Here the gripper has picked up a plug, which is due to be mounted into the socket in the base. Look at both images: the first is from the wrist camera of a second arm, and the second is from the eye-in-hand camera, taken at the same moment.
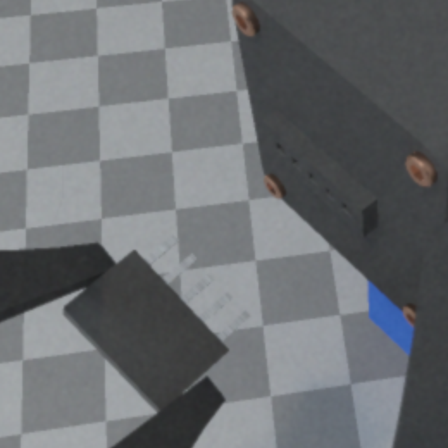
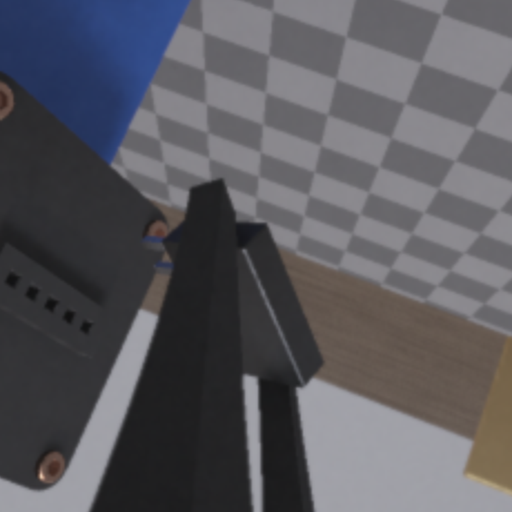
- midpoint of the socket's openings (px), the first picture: (312, 178)
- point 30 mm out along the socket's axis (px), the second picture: (169, 331)
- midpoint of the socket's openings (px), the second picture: (52, 304)
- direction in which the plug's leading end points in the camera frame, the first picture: [0.65, -0.64, 0.40]
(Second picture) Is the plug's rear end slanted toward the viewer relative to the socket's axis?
yes
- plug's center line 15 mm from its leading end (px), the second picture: (236, 301)
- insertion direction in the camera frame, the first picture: [0.72, -0.59, 0.37]
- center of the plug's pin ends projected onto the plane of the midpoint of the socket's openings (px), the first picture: (316, 199)
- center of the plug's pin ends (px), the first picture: (211, 276)
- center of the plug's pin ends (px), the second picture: (171, 291)
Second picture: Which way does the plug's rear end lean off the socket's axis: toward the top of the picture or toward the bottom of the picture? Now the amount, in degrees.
1.2 deg up
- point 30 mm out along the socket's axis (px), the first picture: (193, 265)
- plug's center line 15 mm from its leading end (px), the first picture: (153, 325)
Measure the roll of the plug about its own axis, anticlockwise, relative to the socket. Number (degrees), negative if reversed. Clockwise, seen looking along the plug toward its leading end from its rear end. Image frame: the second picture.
-25.0
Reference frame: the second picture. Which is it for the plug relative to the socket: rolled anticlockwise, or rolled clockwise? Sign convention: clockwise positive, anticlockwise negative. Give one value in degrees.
+25.0
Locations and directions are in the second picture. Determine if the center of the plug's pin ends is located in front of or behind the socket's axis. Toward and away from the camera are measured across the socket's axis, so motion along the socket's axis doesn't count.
behind
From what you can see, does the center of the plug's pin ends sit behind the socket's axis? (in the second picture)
yes
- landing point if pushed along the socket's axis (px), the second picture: (65, 271)
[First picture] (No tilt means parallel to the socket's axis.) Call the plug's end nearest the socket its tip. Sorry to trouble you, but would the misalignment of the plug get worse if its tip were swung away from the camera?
Yes
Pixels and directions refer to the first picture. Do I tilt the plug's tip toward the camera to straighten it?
Yes.
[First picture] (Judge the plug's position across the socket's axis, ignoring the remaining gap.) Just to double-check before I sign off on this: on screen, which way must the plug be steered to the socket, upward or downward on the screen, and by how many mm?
Upward, 3.8 mm
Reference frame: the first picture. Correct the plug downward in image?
No
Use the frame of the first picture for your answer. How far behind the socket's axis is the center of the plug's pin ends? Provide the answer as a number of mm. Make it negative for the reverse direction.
+5.5
